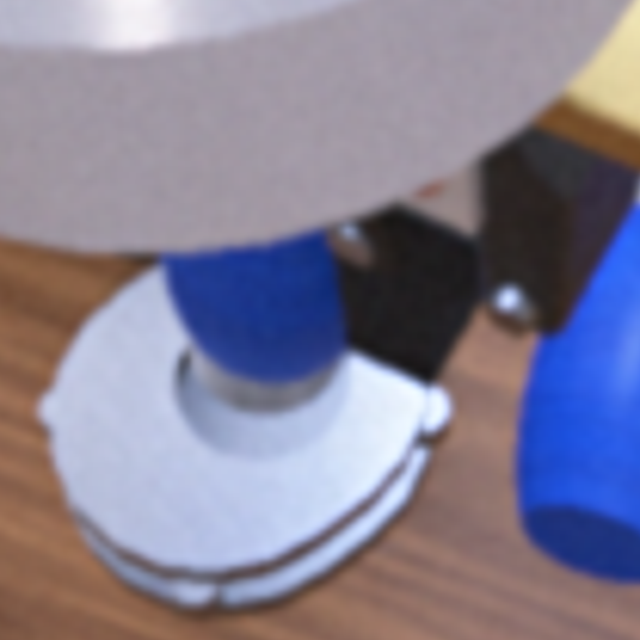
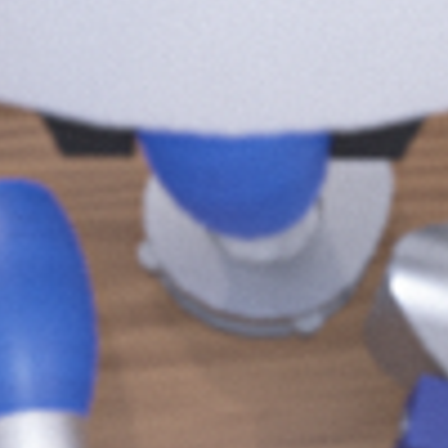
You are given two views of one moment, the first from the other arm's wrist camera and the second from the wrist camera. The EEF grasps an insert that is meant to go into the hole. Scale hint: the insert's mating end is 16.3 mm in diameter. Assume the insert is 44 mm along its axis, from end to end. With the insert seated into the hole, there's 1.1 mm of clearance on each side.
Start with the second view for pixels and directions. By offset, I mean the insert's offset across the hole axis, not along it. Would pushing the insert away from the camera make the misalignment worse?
No
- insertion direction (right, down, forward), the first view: [0.06, 0.68, 0.73]
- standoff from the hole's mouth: 3.1 mm
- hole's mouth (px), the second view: (260, 205)
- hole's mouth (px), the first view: (262, 378)
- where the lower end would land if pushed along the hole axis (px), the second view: (264, 218)
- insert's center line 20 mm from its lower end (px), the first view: (277, 259)
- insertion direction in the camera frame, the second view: [0.00, 0.35, 0.94]
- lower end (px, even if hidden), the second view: (265, 210)
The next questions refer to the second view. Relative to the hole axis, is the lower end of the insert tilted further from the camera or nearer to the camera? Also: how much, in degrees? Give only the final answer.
further, 1 degree
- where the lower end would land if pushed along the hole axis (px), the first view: (268, 358)
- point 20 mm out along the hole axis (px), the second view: (265, 143)
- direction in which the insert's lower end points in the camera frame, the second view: [0.18, 0.34, 0.92]
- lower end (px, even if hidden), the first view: (265, 344)
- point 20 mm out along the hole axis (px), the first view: (243, 280)
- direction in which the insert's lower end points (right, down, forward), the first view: [-0.10, 0.62, 0.78]
